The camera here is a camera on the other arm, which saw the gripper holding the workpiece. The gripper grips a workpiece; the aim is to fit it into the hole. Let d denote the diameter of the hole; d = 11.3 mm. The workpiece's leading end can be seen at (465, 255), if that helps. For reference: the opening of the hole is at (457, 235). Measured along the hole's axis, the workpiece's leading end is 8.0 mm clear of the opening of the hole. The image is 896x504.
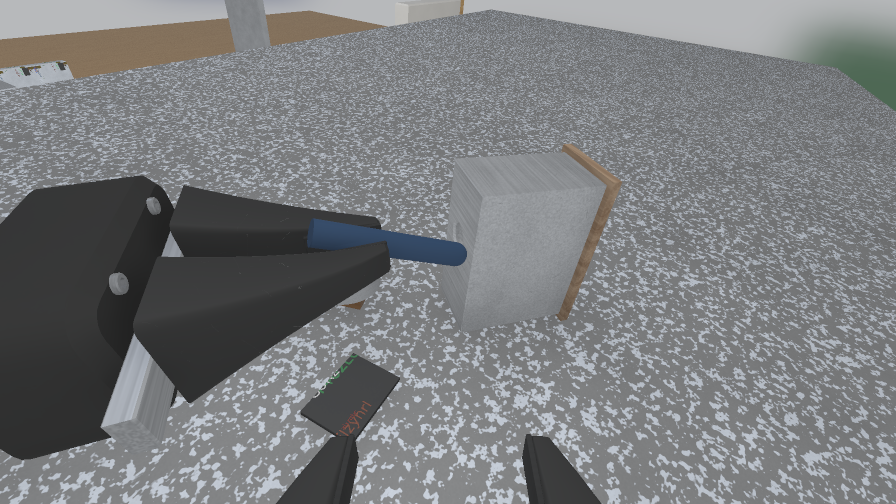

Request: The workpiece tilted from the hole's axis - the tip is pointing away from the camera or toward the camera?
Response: Away
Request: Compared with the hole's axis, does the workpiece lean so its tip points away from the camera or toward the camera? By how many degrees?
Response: 12.3° away
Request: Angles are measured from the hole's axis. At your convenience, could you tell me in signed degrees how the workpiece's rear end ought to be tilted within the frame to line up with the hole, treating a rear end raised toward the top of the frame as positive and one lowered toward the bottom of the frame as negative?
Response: -14.2°
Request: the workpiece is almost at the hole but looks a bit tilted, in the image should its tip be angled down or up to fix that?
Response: its tip should be angled up.
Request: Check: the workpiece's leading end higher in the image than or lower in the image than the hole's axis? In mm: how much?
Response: 8.2 mm lower
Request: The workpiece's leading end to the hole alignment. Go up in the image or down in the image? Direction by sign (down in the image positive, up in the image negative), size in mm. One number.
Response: -8.2
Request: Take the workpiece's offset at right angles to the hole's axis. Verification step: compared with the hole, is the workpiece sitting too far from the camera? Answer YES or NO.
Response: NO
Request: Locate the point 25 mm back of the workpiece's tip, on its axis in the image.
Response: (401, 246)
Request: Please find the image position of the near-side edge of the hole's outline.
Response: (462, 234)
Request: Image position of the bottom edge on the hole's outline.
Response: (459, 248)
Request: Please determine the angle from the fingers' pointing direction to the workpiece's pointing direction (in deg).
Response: 24.1
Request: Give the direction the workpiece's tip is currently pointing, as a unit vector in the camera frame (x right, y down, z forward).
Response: [0.87, 0.13, 0.48]
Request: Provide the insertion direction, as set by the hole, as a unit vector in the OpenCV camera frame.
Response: [0.95, -0.13, 0.30]
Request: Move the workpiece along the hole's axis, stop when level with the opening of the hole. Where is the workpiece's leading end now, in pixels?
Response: (485, 252)
